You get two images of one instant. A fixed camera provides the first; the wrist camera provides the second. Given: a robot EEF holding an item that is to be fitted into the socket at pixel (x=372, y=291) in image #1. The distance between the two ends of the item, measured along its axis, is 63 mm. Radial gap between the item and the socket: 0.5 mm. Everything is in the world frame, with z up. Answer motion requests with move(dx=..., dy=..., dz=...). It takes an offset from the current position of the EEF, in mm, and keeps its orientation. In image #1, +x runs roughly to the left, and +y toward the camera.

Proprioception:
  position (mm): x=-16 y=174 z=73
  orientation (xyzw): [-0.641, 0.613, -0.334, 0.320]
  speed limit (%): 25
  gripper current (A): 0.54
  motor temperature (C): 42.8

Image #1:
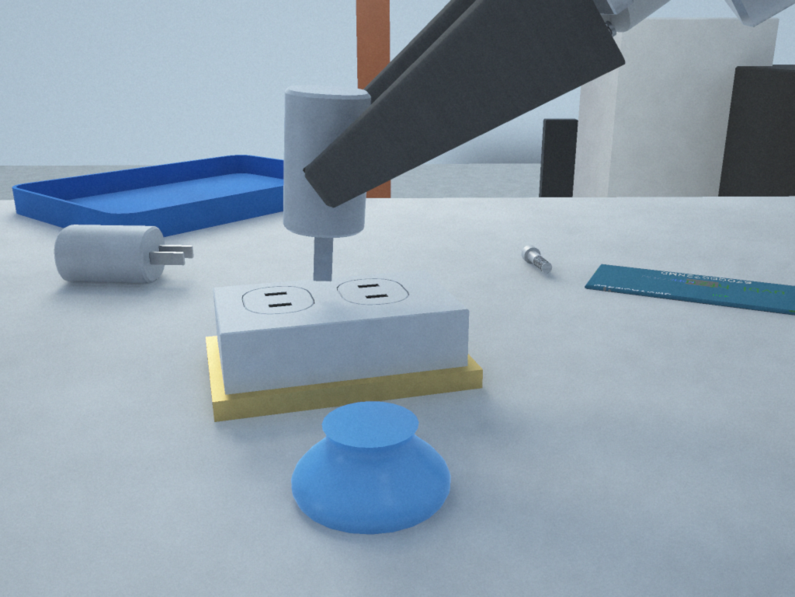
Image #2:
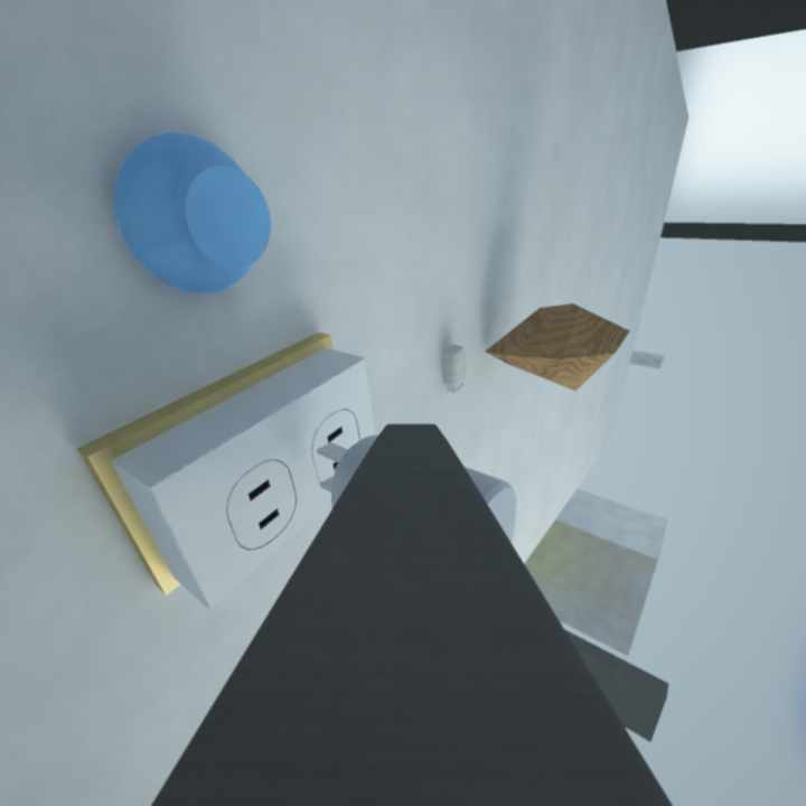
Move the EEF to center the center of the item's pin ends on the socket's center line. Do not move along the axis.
move(dx=-18, dy=-11, dz=0)
